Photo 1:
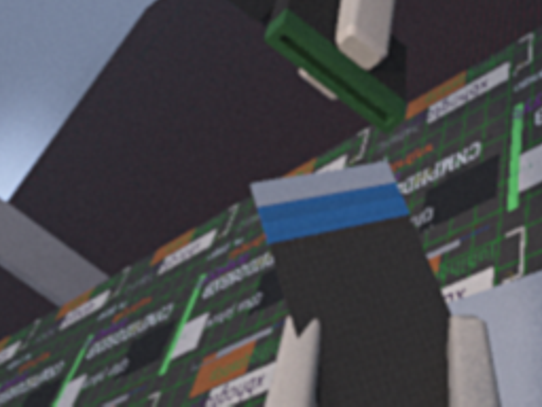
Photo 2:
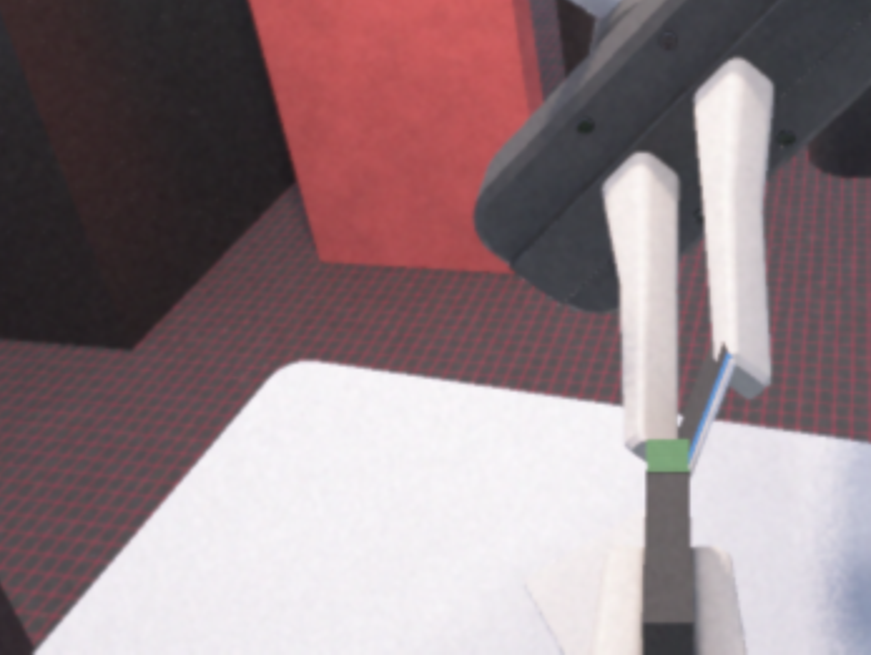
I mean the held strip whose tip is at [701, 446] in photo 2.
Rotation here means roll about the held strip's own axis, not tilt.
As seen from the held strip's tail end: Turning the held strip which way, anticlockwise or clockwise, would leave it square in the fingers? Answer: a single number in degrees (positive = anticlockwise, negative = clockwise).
25

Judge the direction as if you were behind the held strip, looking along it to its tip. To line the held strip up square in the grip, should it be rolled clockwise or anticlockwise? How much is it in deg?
Anticlockwise, 25°
